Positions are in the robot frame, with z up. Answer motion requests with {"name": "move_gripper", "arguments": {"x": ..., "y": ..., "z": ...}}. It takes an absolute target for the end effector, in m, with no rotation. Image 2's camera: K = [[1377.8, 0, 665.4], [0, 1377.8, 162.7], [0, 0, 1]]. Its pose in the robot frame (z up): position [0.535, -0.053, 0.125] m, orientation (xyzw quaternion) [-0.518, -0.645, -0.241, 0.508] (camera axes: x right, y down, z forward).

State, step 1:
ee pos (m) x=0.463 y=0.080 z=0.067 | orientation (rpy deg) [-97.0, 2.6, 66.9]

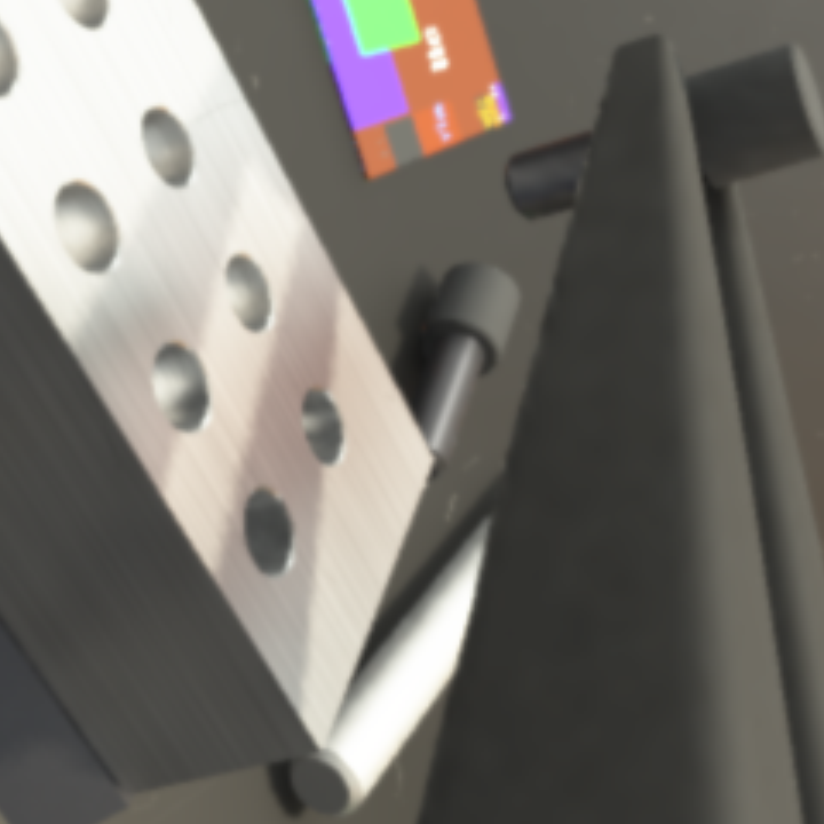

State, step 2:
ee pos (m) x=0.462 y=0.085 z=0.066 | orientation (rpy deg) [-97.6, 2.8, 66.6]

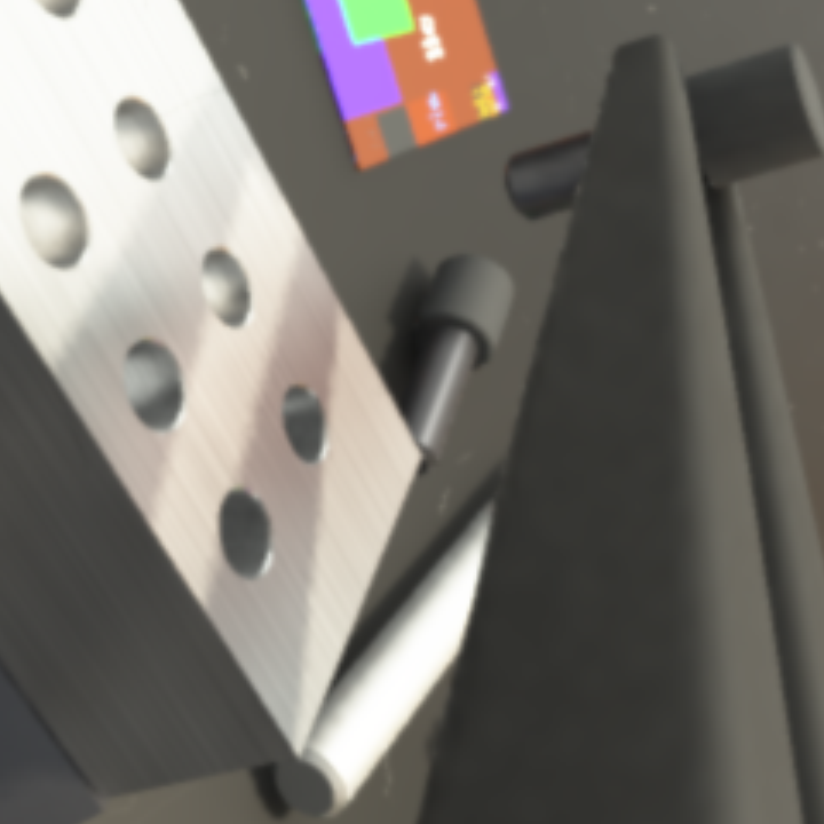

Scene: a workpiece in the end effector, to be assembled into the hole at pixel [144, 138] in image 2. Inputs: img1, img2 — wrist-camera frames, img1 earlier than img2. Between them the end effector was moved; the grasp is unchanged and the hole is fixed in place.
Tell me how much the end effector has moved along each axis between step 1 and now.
x=-0.001 y=0.005 z=-0.001
